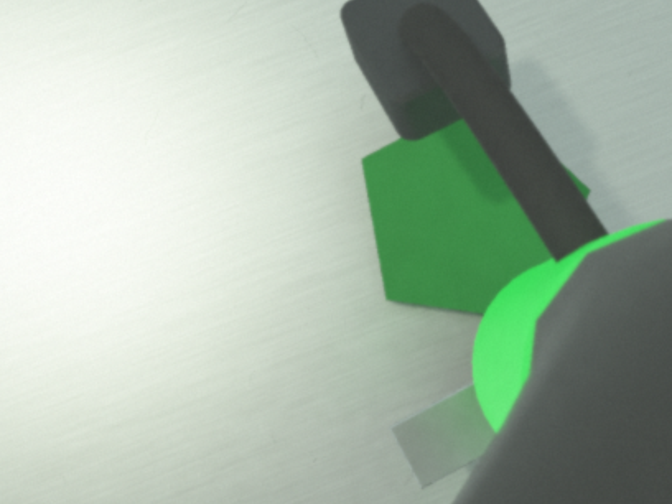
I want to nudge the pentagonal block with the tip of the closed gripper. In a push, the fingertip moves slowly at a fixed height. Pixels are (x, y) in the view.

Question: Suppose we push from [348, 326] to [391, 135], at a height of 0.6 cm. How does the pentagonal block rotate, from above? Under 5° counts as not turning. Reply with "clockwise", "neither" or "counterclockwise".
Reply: clockwise
